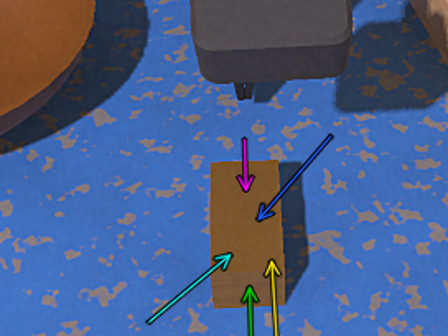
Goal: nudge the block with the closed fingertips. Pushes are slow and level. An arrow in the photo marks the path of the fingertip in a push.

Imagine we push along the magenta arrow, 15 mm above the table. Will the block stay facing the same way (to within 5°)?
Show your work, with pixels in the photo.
The push goes from (244, 139) to (245, 190).
In the photo, it goes mostly down.
The center of mass is at (246, 232). Projected to the push's height, it's at (246, 223).
The push's line passes through the center of mass.
Pushing down, through the center of mass, slides it with almost no turn.
Answer: Yes.
